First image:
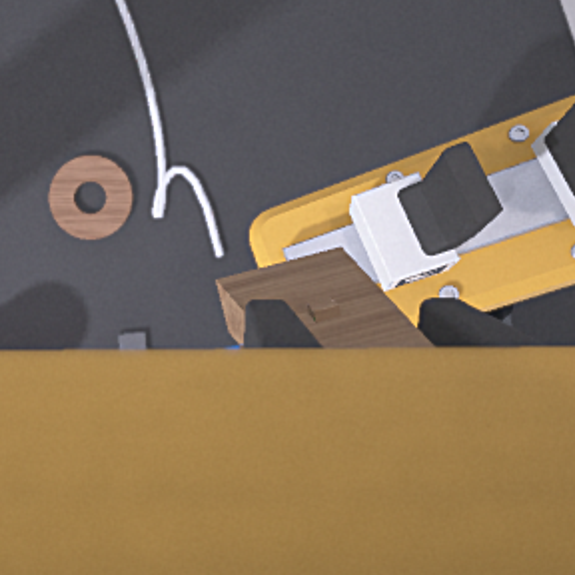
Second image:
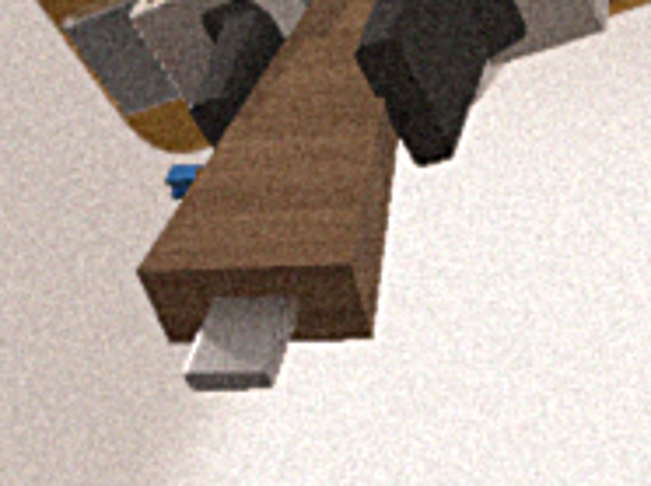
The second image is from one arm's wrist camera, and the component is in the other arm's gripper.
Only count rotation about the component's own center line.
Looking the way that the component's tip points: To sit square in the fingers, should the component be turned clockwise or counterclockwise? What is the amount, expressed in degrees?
clockwise, 15.3°
